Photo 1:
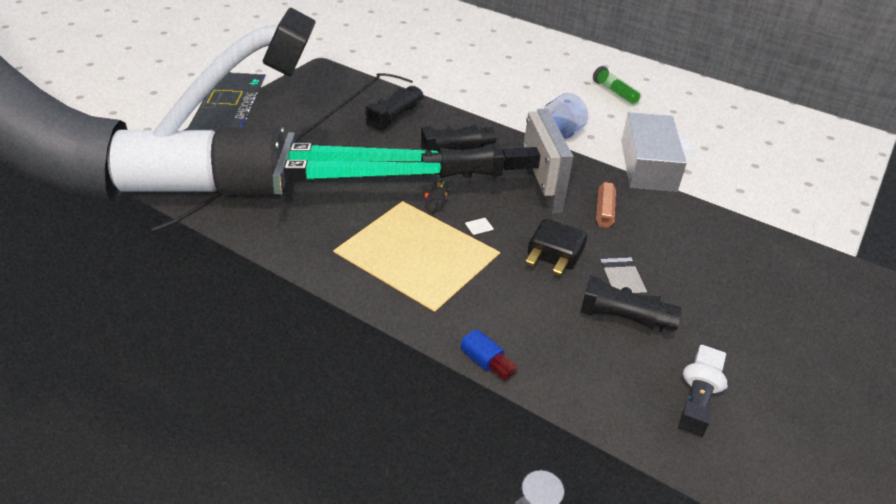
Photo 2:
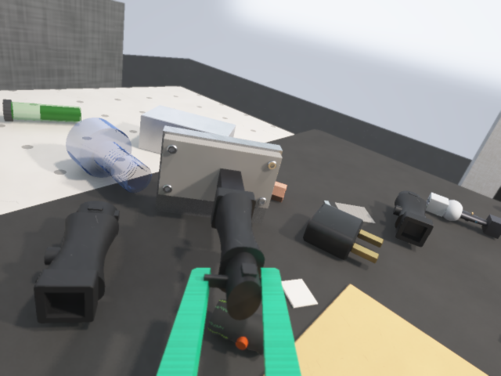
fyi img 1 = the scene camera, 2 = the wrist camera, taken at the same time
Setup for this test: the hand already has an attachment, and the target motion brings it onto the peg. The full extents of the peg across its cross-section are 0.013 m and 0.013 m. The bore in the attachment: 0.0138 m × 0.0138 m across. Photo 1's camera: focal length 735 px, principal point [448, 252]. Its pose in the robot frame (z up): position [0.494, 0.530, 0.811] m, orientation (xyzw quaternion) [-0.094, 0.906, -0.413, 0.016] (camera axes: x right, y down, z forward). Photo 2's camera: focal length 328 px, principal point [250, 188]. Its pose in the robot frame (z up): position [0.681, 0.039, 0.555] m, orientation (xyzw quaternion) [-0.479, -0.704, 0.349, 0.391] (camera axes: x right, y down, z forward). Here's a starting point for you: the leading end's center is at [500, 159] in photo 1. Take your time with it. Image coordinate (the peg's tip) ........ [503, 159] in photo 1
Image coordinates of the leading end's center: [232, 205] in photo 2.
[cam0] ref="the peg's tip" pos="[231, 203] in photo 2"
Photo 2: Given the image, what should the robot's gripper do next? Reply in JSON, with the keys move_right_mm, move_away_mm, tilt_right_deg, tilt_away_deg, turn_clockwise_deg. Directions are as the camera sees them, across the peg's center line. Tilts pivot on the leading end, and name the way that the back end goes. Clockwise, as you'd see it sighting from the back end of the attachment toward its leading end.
{"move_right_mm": -0.1, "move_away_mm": 0.2, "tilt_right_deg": 0, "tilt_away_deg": 0, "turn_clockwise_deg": 0}
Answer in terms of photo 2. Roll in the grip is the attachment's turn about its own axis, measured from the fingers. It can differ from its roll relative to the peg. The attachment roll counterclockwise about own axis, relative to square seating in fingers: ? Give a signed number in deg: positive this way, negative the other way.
-13
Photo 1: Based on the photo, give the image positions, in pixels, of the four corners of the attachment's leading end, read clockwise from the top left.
[499, 142], [504, 156], [502, 176], [496, 162]
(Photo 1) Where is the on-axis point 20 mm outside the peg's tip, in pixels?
[480, 161]
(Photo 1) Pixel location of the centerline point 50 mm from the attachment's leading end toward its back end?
[442, 163]
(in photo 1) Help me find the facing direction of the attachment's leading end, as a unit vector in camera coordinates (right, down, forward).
[0.98, -0.08, 0.16]
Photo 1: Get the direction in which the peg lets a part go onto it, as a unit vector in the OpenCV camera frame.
[0.98, -0.08, 0.16]
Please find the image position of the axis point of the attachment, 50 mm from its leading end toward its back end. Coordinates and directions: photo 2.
[240, 269]
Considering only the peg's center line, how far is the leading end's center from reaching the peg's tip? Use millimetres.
2.6 mm
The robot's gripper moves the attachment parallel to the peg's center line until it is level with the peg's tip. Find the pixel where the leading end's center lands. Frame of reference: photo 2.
[231, 203]
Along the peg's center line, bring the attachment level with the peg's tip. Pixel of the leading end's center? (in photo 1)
[503, 159]
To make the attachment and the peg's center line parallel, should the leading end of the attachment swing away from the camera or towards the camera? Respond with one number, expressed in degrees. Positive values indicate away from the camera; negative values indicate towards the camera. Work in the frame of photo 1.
0
